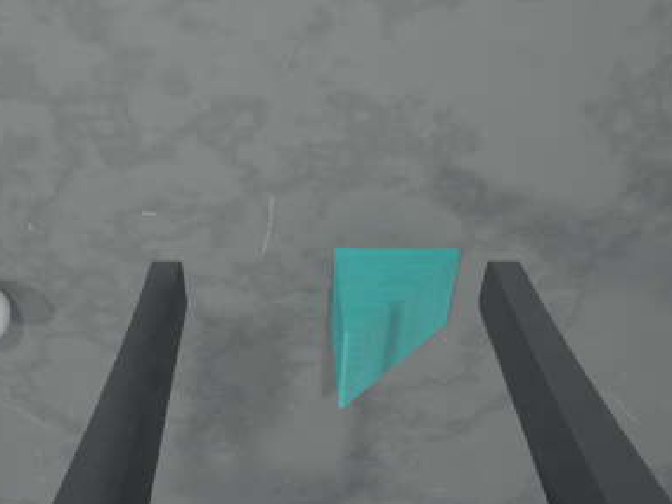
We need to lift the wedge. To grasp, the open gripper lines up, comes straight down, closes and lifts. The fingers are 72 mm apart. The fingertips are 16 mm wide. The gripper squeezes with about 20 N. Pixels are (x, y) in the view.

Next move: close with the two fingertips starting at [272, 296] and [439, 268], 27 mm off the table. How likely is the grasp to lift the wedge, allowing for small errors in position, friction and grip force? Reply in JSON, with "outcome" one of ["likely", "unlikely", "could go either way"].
{"outcome": "unlikely"}
